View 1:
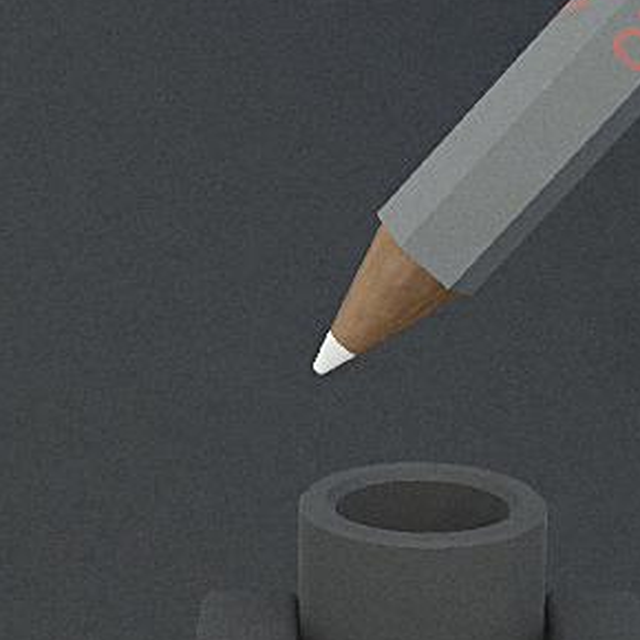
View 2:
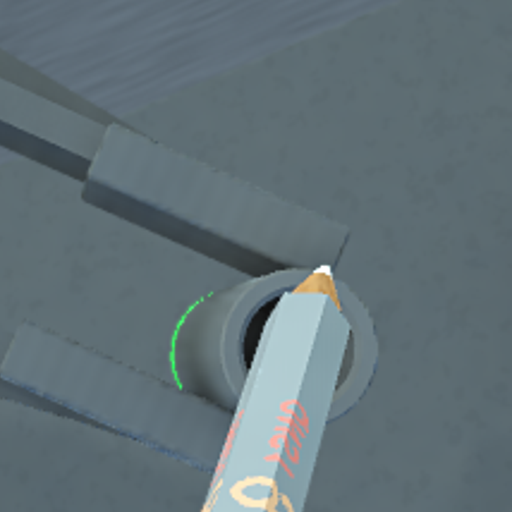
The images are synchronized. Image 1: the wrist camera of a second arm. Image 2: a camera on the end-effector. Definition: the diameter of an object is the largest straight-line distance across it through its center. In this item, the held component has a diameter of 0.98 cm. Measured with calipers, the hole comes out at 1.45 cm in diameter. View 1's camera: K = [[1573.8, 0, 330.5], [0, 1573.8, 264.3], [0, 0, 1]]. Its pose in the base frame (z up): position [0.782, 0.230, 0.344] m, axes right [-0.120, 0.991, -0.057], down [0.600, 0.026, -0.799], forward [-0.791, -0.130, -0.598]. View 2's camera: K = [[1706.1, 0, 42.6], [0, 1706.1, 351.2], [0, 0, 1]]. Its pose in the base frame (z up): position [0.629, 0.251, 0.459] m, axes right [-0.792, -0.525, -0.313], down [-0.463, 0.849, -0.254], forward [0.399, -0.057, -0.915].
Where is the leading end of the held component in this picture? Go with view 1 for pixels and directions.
(317, 370)
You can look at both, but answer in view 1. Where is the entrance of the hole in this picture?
(422, 498)
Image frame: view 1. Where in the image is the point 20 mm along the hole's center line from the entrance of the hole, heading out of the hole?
(425, 261)
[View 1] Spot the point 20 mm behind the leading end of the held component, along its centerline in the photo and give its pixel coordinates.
(488, 185)
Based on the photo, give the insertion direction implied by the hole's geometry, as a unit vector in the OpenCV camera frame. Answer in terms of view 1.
[0.00, 0.98, 0.18]
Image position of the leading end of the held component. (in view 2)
(324, 268)
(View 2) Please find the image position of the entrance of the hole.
(300, 348)
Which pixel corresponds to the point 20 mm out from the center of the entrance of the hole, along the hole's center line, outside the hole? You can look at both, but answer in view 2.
(338, 344)
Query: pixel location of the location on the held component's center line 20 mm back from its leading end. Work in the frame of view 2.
(297, 360)
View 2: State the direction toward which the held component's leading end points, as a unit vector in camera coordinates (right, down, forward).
[0.28, -0.55, 0.79]
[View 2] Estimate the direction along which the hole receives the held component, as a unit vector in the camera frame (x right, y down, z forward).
[-0.07, 0.02, 1.00]
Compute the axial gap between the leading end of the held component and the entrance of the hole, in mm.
11.9
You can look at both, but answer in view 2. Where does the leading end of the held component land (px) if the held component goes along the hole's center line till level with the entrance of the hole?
(302, 275)
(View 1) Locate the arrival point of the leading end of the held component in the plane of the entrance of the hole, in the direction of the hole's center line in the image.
(317, 513)
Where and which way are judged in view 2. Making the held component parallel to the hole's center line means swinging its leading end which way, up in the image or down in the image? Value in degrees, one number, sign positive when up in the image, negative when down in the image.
-34
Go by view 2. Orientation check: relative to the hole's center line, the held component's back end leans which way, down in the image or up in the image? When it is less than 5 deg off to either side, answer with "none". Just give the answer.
Down
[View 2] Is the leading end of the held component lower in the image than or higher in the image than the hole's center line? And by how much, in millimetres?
9.3 mm higher
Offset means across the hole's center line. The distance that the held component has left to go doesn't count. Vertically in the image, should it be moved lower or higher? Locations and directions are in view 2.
Lower
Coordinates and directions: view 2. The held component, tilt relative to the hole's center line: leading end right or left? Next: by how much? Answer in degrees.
20 deg right
